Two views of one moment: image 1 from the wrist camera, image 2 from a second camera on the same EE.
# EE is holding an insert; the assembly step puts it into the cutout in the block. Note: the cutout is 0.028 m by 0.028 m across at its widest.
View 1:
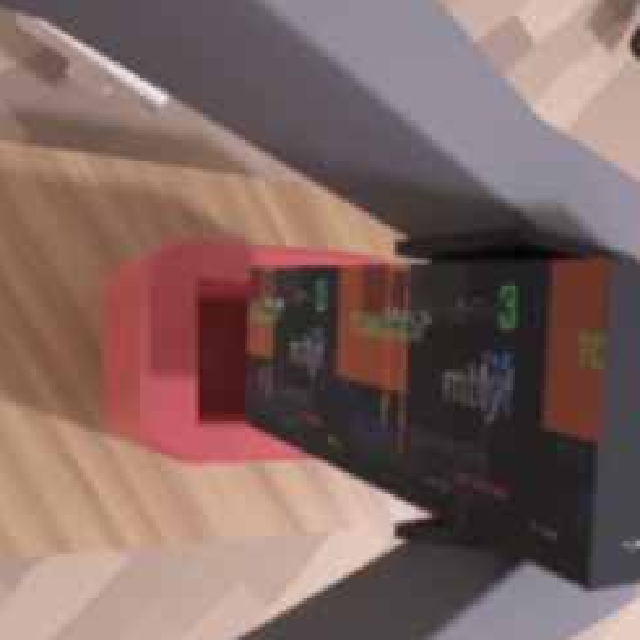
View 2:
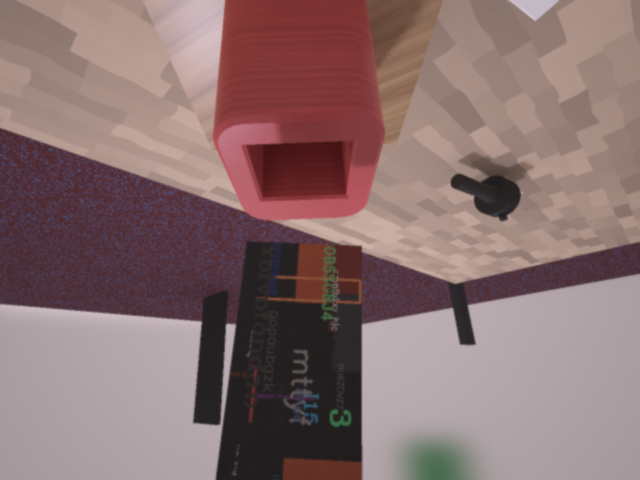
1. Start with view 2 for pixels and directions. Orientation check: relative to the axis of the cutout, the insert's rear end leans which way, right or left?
Left
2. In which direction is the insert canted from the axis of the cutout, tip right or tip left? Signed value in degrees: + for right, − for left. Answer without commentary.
5
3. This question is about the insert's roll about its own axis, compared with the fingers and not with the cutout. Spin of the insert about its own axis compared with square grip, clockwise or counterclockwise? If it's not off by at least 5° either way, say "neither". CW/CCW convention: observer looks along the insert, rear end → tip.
neither
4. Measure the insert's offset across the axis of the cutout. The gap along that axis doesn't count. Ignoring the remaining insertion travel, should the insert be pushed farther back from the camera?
No.
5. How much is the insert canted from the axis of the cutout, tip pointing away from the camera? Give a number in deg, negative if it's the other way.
-1
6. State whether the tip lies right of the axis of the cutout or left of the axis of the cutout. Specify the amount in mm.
0.4 mm right
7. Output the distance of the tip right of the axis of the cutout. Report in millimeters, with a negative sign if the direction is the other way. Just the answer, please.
0.4
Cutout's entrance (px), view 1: [272, 353]
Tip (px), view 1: [326, 349]
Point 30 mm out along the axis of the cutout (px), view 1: [321, 350]
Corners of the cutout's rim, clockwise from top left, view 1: [198, 278], [340, 289], [340, 421], [198, 422]
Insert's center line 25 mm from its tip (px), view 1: [379, 359]
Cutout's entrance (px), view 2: [302, 175]
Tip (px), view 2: [306, 261]
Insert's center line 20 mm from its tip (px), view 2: [301, 337]
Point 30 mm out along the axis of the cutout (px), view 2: [305, 272]
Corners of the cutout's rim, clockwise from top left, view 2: [245, 147], [354, 143], [346, 196], [262, 200]
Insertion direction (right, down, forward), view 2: [-0.04, -0.92, 0.38]
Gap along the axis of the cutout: 26.2 mm
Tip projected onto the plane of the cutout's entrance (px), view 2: [303, 179]
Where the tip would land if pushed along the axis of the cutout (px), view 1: [282, 352]
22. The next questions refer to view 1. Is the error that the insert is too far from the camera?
Yes
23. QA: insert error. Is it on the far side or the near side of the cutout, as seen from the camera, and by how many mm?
Far side, 2.1 mm
